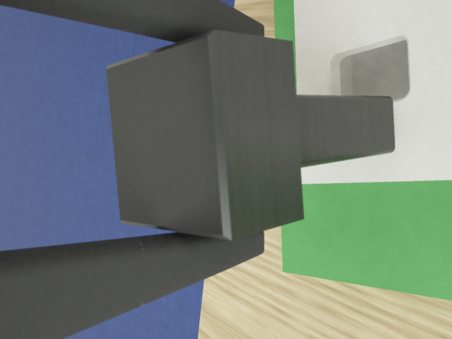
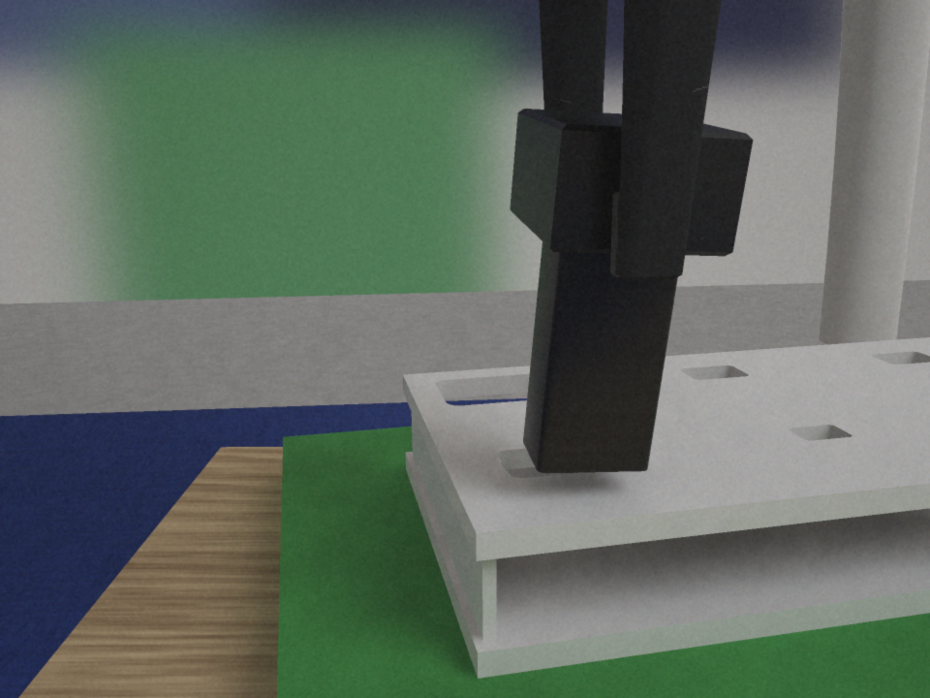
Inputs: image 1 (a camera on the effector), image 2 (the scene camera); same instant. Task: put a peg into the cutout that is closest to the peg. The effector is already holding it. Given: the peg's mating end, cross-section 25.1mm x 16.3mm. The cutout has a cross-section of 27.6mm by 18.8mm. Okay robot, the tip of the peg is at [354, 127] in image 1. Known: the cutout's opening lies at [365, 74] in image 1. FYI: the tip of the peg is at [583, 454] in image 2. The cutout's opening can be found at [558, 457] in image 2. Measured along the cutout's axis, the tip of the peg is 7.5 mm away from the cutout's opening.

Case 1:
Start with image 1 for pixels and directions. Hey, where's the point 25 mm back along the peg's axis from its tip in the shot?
[304, 131]

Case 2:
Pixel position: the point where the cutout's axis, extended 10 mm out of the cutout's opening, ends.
[346, 70]

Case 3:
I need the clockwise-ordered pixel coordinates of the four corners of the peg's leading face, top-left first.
[317, 104], [392, 95], [395, 153], [321, 155]

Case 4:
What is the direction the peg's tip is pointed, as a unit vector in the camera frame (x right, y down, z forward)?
[0.72, -0.10, 0.69]

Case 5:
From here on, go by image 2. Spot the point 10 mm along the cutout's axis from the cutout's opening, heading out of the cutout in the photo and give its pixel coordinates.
[558, 418]

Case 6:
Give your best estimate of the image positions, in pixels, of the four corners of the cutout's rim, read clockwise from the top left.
[494, 448], [597, 438], [625, 466], [513, 477]

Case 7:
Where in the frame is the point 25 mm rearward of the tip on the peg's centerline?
[597, 349]

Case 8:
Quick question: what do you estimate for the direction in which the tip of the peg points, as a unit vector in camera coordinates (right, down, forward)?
[-0.06, 0.94, 0.35]

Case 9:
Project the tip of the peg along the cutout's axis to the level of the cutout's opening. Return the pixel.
[583, 485]

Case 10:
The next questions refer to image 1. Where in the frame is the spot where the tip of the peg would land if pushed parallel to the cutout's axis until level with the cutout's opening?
[368, 128]

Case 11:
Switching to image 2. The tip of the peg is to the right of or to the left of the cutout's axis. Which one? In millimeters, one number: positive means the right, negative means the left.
6

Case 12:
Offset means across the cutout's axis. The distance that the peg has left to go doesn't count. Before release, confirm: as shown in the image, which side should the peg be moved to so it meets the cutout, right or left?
Left

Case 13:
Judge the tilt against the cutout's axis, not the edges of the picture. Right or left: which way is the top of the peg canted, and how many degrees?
Right, 5 degrees

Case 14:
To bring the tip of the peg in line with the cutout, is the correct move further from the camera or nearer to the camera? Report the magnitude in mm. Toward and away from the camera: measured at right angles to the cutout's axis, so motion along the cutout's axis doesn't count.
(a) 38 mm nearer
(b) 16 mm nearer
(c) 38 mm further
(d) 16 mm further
d

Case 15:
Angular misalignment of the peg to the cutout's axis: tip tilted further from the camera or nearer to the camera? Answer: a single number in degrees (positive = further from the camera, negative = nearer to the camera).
5

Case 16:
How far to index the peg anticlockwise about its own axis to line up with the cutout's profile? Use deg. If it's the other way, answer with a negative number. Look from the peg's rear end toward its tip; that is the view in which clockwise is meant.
3

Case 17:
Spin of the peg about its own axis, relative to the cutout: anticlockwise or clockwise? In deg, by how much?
3° clockwise
